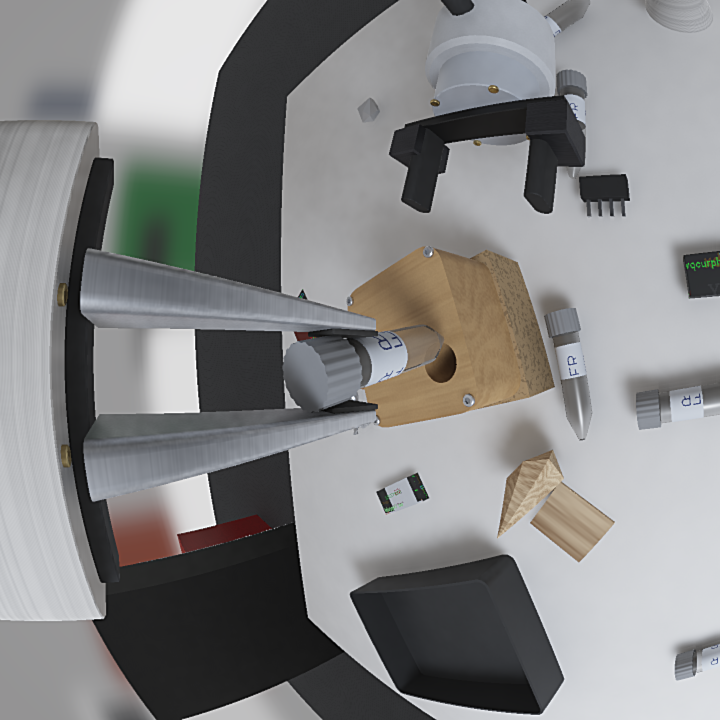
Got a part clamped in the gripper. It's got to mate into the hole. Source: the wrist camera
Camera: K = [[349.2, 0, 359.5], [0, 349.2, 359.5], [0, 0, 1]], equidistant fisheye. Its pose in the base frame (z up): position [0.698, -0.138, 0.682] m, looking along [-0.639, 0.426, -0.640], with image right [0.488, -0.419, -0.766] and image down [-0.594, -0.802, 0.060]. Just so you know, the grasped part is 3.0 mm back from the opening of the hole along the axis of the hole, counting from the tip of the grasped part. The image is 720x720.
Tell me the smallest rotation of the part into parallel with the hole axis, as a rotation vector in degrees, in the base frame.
[-10, -1, 0]

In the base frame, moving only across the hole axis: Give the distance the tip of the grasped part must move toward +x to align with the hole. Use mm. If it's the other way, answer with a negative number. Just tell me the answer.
-9.2

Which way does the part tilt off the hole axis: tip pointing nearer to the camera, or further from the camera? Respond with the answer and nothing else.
further

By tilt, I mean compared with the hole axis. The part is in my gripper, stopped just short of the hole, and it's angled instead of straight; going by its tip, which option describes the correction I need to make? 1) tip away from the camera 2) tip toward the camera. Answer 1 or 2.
2

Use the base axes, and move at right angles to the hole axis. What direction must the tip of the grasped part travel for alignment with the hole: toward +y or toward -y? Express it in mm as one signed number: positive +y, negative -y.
-7.3

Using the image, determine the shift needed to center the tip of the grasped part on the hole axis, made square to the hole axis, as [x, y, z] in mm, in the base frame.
[-9.2, -7.3, 0.0]

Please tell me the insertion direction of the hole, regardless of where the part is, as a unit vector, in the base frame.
[0.00, 0.00, -1.00]

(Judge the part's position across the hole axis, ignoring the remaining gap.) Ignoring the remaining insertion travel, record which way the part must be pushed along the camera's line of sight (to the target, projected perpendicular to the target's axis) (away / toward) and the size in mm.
Away, 3.4 mm

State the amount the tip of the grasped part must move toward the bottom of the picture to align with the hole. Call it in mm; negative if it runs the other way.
11.2

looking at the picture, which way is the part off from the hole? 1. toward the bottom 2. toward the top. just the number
2

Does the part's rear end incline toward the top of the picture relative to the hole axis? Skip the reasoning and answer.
no

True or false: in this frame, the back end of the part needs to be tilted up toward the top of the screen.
True
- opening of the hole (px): (439, 362)
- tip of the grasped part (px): (440, 339)
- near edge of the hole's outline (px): (456, 361)
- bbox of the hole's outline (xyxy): [424, 342, 456, 382]
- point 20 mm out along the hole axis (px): (413, 365)
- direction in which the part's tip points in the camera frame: [0.67, -0.18, 0.72]
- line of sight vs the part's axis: 31°
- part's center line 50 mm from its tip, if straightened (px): (360, 341)
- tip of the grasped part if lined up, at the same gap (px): (436, 363)
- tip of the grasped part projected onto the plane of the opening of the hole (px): (443, 339)
